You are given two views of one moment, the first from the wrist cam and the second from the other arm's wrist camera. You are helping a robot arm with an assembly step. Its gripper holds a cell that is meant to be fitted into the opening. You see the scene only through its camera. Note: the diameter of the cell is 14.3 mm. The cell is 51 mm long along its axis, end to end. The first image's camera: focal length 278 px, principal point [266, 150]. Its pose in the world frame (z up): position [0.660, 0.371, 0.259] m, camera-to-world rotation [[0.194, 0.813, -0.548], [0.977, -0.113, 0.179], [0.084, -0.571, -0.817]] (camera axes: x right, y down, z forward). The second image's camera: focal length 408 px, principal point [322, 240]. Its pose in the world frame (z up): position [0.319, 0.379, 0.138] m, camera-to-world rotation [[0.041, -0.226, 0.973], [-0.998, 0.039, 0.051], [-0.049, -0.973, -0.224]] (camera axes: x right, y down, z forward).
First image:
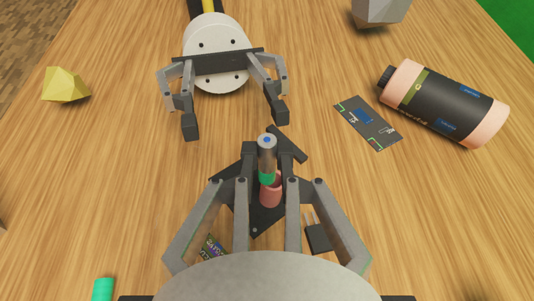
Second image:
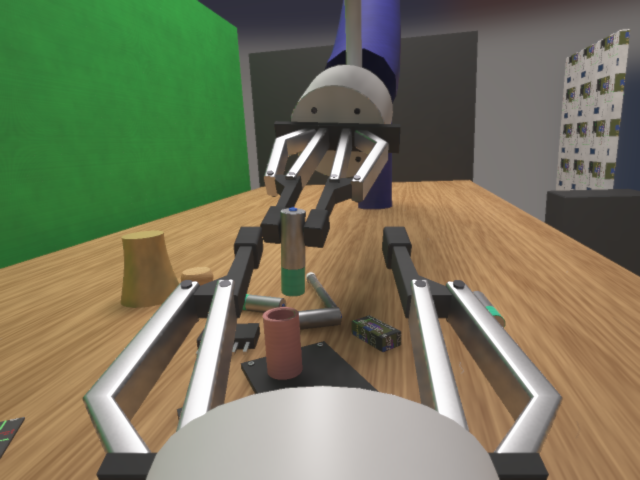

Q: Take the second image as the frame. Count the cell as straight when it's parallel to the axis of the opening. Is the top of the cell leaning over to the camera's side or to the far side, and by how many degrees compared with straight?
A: To the camera's side, 4 degrees.
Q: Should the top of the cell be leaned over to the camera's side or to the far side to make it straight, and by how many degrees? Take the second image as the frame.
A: To the far side, 4 degrees.
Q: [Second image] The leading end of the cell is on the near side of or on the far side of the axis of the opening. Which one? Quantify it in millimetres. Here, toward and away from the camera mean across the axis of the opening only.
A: 2.7 mm to the far side
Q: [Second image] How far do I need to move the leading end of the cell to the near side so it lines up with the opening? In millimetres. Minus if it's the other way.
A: 2.7
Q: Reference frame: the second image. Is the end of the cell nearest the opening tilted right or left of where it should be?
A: left
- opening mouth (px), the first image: [273, 179]
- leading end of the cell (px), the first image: [266, 178]
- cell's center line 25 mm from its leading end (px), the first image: [266, 160]
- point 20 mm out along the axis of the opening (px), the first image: [276, 168]
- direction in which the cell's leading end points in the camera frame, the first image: [0.00, 0.61, 0.79]
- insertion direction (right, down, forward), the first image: [-0.08, 0.57, 0.82]
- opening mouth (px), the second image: [280, 313]
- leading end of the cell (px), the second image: [293, 292]
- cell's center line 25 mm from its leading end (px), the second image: [293, 252]
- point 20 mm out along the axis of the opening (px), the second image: [278, 281]
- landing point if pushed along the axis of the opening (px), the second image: [294, 310]
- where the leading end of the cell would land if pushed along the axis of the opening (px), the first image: [265, 184]
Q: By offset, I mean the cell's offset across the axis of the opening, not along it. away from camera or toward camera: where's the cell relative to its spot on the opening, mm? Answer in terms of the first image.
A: toward camera, 6.5 mm
